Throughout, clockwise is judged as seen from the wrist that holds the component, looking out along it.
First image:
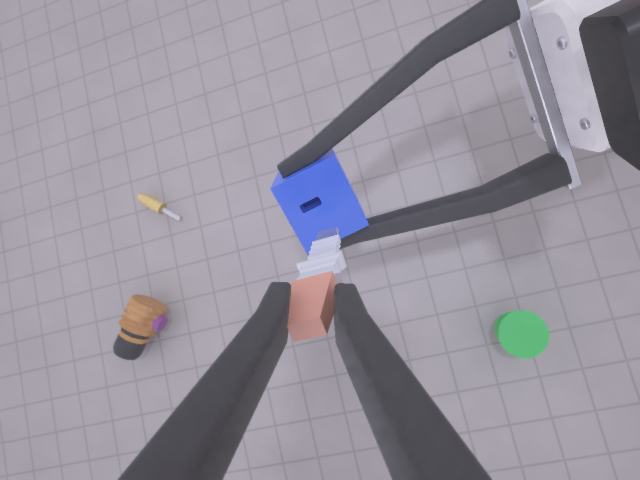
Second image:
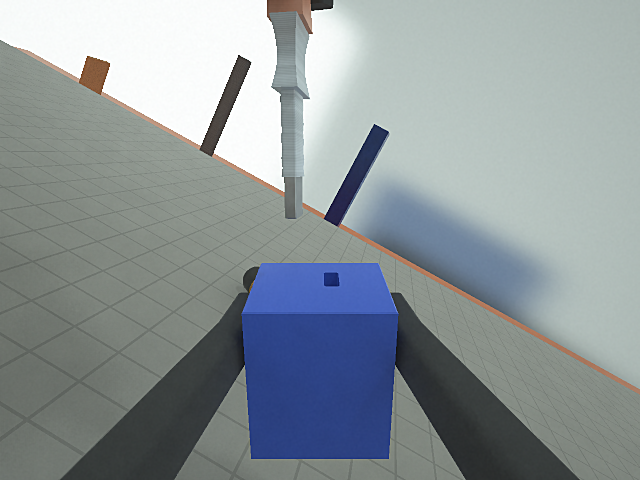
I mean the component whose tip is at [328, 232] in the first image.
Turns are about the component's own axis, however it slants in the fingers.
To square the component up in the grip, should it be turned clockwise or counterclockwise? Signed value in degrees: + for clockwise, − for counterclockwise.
+21
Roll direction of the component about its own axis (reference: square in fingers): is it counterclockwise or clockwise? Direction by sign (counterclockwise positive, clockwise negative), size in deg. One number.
+21
